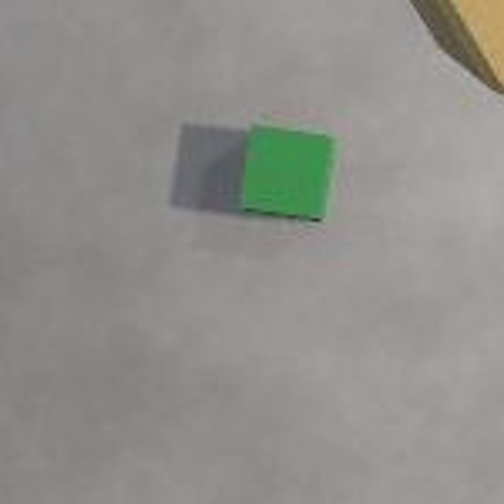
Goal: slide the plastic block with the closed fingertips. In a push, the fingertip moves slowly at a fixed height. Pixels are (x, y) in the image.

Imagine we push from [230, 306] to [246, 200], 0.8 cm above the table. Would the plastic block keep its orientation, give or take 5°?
No
